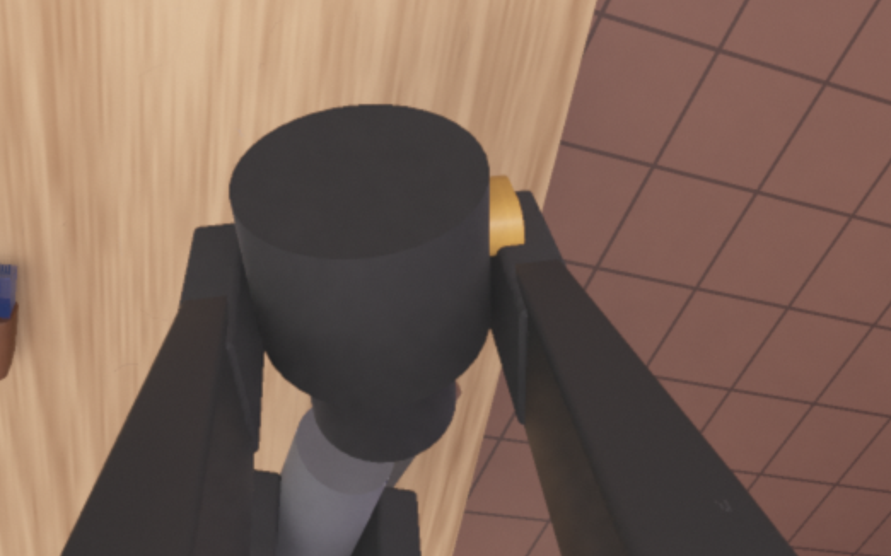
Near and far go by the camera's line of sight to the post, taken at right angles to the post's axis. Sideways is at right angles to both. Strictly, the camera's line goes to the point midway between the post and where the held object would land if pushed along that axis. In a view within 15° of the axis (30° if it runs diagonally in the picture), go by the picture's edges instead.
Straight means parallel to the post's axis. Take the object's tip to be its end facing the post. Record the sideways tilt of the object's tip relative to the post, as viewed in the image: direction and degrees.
Right, 19.6°
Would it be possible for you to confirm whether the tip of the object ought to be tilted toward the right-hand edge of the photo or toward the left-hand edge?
It ought to be tilted toward the left-hand edge.
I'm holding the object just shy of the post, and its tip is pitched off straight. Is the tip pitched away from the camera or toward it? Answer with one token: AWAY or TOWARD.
AWAY
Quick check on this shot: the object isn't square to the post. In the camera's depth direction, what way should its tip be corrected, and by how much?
Toward the camera, 9.1°
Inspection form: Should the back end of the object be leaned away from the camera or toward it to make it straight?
The back end should be leaned 9.1° away from the camera.
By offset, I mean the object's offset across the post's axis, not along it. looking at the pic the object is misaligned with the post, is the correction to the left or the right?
to the left
